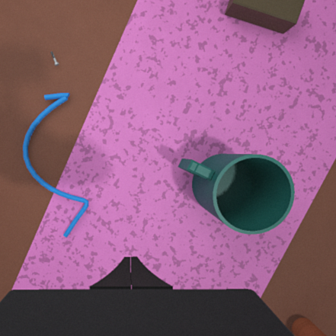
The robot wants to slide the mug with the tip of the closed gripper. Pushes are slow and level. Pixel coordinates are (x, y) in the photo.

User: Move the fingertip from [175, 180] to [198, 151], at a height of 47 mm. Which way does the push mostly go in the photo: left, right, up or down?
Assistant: up

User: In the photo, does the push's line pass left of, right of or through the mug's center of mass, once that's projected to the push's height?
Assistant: Left of it

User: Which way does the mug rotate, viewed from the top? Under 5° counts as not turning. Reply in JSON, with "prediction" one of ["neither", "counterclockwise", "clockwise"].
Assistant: {"prediction": "clockwise"}
